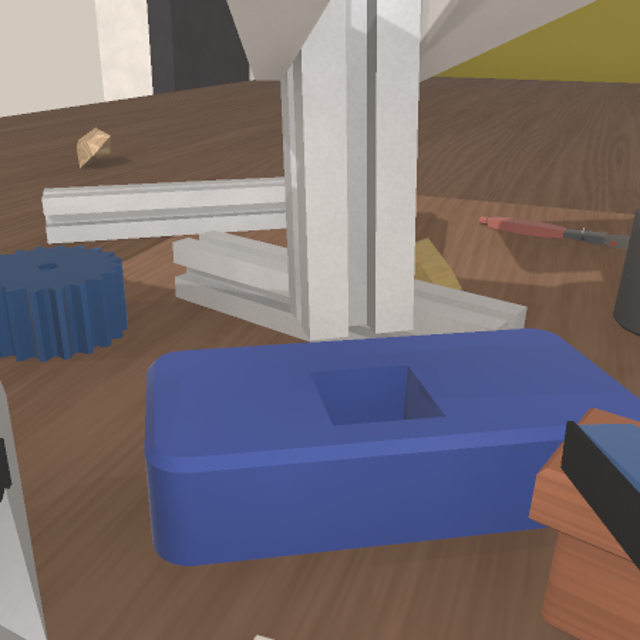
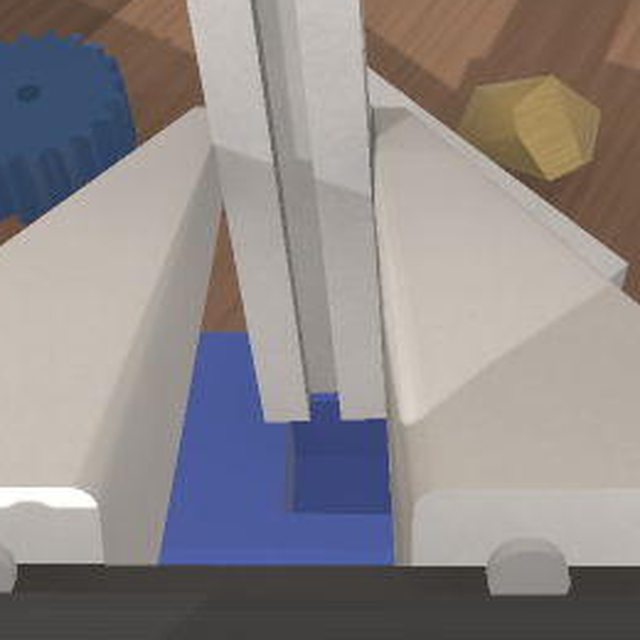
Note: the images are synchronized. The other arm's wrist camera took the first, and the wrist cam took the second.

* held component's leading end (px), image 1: (347, 318)
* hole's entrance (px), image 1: (373, 393)
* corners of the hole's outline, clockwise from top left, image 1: (309, 372), (407, 365), (445, 416), (332, 425)
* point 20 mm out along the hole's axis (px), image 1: (380, 298)
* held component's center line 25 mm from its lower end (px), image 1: (346, 193)
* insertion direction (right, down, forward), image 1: [0.00, 0.91, 0.42]
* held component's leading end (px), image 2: (326, 371)
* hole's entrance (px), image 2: (347, 455)
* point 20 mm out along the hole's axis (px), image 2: (344, 393)
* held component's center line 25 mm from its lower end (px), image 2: (314, 272)
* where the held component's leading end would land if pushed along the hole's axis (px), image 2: (328, 408)
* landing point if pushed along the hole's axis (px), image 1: (345, 373)
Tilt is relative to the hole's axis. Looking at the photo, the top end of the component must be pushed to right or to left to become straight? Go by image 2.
right
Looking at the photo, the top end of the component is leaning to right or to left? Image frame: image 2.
left
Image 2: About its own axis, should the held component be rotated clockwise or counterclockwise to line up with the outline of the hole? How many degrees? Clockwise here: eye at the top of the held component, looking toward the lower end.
1° clockwise
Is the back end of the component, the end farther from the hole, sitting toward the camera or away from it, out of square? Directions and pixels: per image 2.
Away from it
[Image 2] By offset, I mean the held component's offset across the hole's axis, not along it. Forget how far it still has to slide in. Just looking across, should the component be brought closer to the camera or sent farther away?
closer
